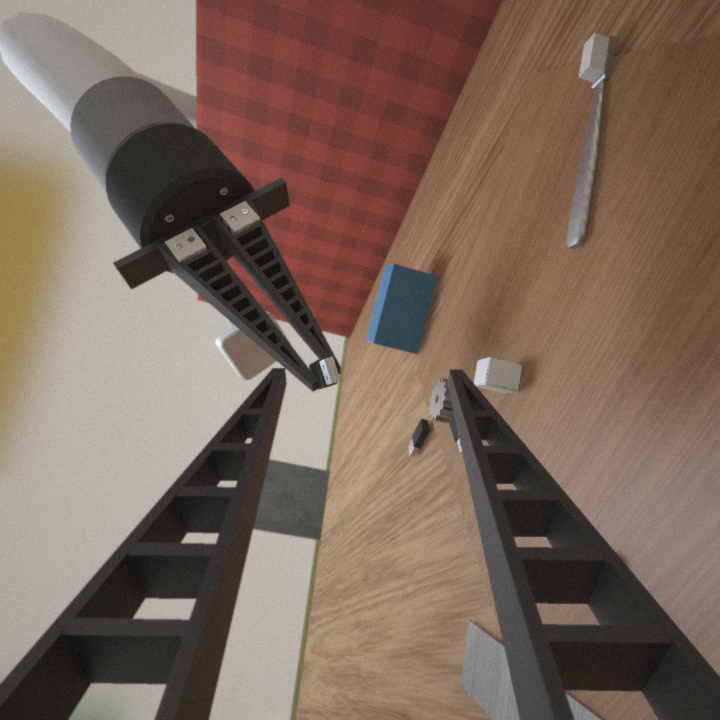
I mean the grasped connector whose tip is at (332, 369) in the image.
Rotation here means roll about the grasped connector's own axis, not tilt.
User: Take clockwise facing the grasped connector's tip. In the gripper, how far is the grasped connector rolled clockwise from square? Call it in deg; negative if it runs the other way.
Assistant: 16
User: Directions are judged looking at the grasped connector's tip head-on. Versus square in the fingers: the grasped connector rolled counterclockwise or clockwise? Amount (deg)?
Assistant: Clockwise, 16°
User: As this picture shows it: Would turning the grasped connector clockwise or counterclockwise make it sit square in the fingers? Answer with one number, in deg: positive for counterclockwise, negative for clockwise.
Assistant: 16
